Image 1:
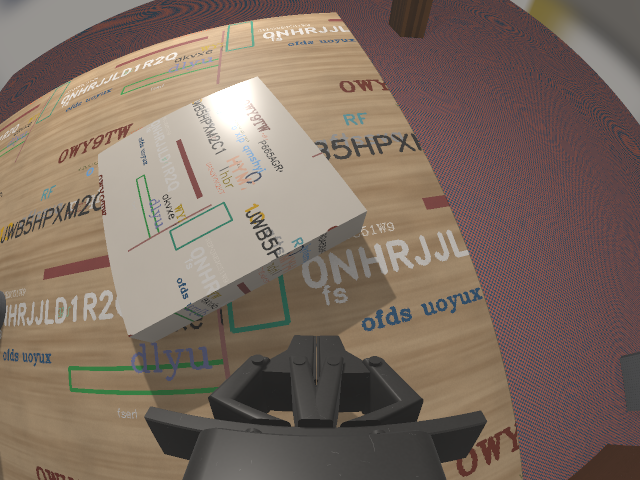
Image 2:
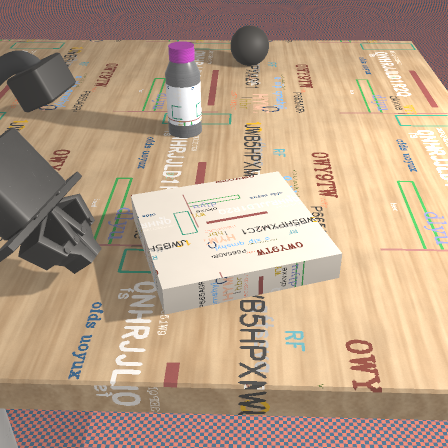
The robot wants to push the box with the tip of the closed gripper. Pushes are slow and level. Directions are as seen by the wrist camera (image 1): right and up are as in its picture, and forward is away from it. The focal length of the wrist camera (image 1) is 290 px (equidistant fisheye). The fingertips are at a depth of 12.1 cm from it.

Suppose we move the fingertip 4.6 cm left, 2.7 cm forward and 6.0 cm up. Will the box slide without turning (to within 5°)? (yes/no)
yes

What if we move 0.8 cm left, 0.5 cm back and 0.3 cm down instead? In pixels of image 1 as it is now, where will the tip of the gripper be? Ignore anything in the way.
[296, 366]
